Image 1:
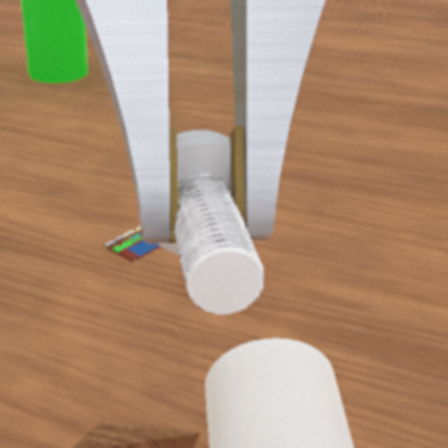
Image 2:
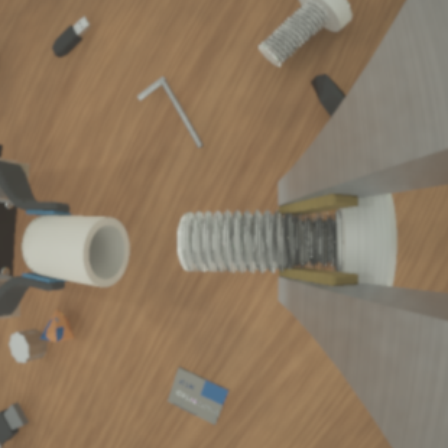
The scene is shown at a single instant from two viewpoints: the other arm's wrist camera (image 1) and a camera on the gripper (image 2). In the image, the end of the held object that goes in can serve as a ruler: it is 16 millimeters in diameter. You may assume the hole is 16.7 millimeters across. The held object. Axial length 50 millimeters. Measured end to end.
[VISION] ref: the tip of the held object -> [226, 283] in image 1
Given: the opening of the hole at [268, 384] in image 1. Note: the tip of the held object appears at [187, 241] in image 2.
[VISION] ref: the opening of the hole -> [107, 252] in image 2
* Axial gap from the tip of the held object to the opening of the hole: 27.4 mm
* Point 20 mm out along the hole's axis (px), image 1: [255, 306]
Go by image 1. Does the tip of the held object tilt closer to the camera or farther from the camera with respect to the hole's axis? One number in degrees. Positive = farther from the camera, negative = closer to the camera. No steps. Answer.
-7
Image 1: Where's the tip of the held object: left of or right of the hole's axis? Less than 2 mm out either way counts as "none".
Left
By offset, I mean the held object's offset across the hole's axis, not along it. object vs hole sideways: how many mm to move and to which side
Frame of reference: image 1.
5.0 mm, right
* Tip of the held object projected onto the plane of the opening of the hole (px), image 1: [238, 385]
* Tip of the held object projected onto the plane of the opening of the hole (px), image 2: [109, 235]
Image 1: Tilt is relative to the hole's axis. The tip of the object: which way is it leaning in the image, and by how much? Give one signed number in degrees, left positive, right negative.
-6°
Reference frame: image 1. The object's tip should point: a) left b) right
a
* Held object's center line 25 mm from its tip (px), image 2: [283, 241]
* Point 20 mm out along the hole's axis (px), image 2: [162, 258]
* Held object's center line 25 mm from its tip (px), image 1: [208, 228]
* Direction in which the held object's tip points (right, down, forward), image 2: [-0.94, 0.00, 0.35]
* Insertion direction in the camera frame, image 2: [-0.87, -0.07, 0.48]
